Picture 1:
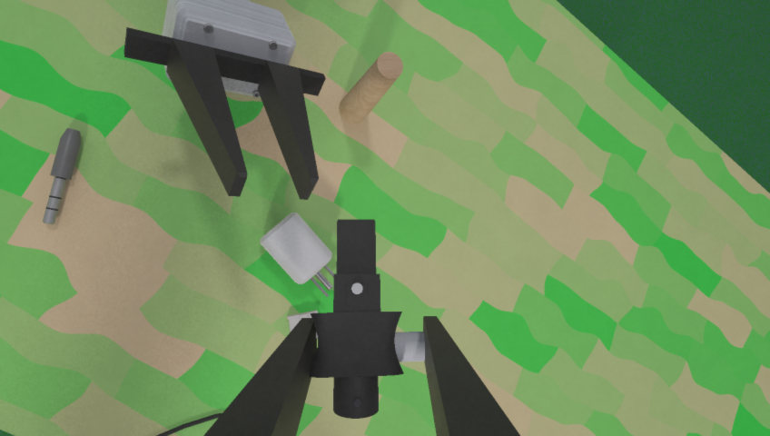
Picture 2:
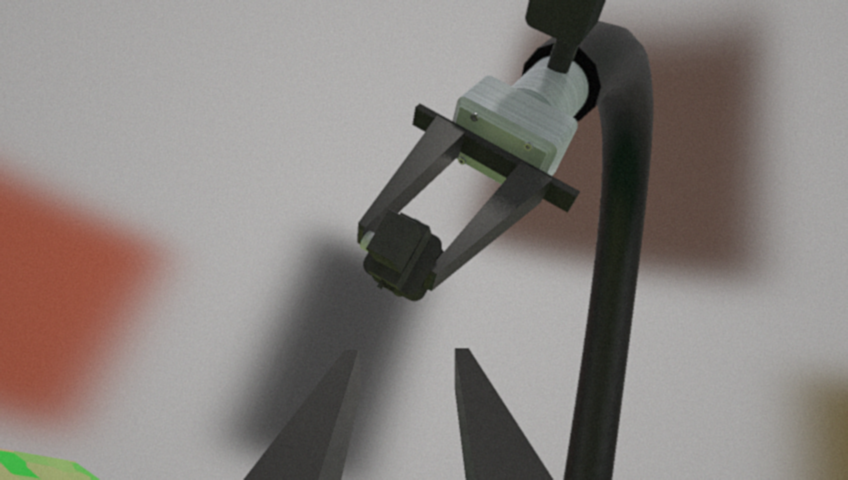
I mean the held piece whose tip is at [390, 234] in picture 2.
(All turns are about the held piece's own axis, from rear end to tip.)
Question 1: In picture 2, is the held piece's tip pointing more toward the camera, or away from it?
toward

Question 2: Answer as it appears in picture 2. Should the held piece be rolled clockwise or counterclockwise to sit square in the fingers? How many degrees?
clockwise, 6°
